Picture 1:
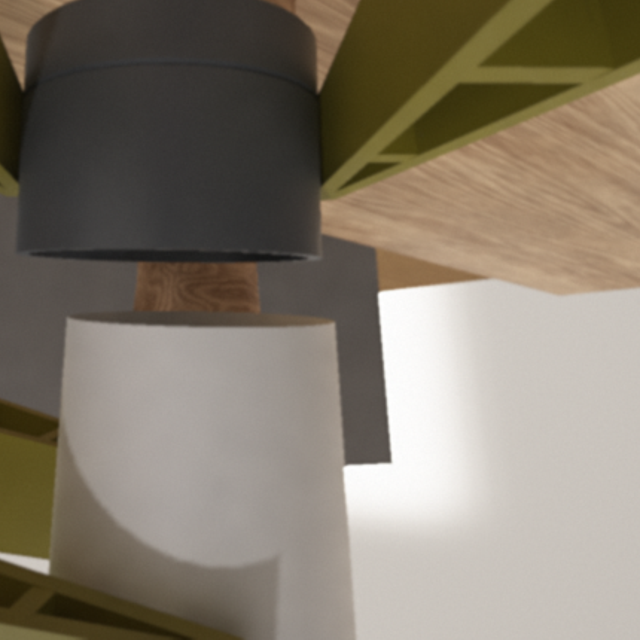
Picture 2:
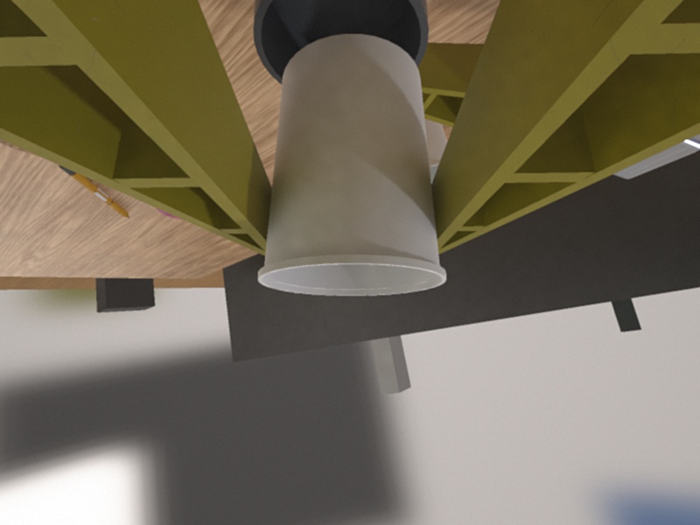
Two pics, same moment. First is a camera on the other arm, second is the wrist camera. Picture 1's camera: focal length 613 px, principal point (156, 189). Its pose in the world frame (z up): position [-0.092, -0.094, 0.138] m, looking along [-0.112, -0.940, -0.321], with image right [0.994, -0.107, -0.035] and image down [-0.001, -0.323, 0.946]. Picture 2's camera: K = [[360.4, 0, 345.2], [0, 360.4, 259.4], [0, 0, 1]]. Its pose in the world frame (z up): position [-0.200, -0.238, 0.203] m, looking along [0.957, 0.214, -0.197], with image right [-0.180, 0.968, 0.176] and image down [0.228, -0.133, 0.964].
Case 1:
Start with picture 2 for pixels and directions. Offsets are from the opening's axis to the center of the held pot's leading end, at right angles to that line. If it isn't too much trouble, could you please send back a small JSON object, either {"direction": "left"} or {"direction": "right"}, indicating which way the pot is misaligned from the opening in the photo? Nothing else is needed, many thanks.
{"direction": "right"}

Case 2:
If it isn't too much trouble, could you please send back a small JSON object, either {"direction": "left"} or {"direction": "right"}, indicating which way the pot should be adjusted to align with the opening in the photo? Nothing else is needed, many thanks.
{"direction": "left"}

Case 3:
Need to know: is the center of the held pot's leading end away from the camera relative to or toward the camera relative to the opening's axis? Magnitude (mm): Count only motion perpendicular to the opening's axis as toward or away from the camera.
Away, 6.8 mm

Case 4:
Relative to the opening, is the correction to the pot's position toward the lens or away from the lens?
Toward the lens

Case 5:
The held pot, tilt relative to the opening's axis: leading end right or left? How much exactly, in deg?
Right, 0.4°

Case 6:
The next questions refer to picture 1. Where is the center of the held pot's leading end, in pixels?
(199, 317)

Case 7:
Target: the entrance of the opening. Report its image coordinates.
(167, 257)

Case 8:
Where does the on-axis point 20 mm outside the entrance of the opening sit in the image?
(166, 368)

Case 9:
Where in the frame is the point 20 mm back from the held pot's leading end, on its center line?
(198, 437)

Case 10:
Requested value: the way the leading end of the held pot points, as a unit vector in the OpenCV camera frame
[0.01, -0.99, 0.15]

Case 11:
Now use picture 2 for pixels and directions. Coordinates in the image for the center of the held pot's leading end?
(351, 90)

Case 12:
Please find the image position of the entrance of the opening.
(341, 48)

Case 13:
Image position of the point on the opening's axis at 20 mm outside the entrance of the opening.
(341, 102)

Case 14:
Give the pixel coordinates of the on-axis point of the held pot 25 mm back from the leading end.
(351, 158)

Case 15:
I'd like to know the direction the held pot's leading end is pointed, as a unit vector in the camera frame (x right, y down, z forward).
[0.00, -0.97, 0.23]

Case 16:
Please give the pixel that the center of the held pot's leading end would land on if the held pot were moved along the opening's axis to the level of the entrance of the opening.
(350, 64)

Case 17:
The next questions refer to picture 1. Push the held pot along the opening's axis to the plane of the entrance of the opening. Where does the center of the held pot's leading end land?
(199, 256)
